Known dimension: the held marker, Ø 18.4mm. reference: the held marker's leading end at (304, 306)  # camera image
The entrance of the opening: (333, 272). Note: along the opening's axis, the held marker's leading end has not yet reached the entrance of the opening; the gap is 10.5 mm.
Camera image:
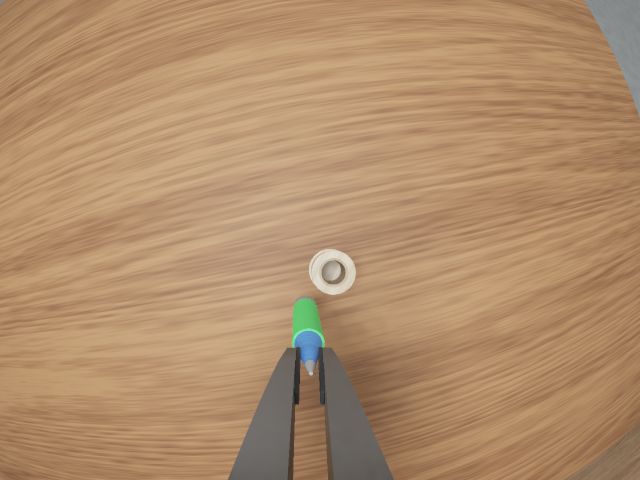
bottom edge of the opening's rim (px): (333, 284)
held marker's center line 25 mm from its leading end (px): (305, 315)
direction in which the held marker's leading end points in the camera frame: [-0.07, -0.07, 1.00]
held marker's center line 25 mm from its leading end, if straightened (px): (304, 311)
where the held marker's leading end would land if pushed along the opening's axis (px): (305, 304)
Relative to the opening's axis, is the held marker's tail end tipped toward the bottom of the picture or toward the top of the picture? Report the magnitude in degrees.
7° down
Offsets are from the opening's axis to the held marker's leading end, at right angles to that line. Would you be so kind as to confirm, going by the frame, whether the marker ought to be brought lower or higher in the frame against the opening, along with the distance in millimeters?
Higher, 26.1 mm
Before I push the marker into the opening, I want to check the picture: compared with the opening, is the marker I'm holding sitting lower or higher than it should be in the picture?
lower
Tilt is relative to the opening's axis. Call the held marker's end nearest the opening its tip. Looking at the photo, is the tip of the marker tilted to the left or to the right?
To the left.
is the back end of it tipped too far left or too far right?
right
